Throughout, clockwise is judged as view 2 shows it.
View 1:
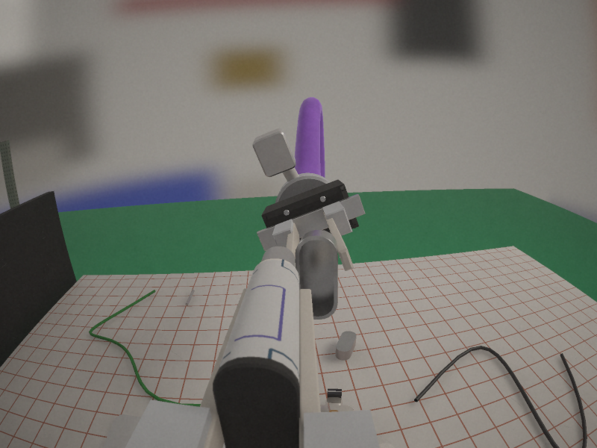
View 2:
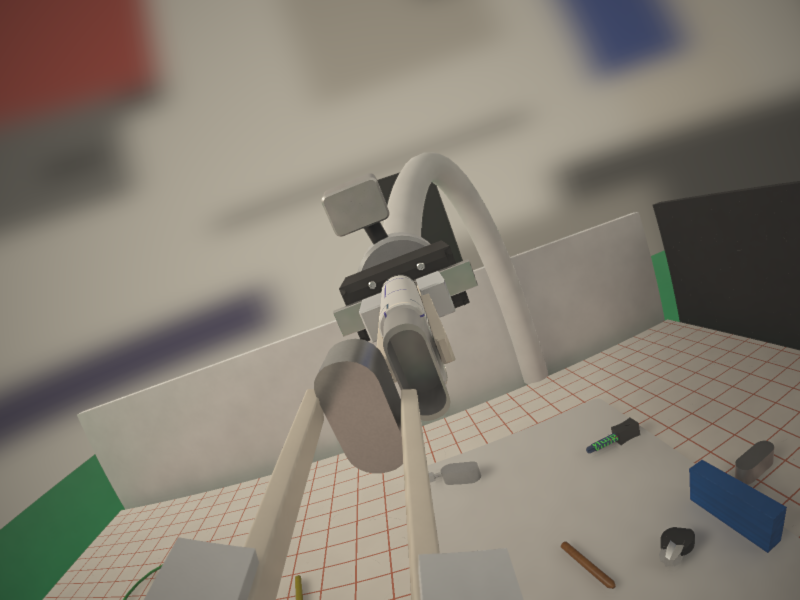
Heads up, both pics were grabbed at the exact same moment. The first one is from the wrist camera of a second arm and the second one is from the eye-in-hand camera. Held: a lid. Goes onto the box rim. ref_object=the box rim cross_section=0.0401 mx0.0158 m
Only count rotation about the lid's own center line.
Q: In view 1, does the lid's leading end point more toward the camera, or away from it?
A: Toward
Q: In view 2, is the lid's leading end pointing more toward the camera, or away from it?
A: Away
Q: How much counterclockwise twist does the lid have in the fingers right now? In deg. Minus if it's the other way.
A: 18.9
